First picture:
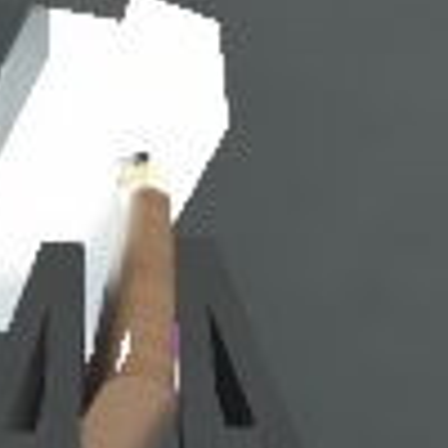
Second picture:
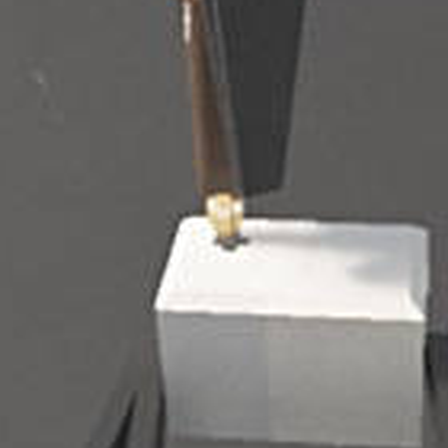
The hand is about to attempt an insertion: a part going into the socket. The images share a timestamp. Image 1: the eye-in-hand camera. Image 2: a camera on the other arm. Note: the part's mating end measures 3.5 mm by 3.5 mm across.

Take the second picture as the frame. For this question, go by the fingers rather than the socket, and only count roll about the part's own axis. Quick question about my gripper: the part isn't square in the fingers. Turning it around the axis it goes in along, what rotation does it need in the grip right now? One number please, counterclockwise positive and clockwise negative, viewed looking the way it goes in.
24°
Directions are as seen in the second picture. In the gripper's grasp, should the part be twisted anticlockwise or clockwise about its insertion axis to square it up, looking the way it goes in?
Anticlockwise
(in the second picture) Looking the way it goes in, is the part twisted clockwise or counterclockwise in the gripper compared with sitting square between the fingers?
It's twisted clockwise in the gripper.
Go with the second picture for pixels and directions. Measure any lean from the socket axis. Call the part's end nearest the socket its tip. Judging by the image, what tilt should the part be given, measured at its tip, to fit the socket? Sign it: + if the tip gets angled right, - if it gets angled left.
4°
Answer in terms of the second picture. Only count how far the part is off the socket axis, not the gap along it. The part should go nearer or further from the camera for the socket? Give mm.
Nearer, 1.0 mm.
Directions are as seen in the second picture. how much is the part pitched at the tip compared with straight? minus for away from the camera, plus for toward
-3°
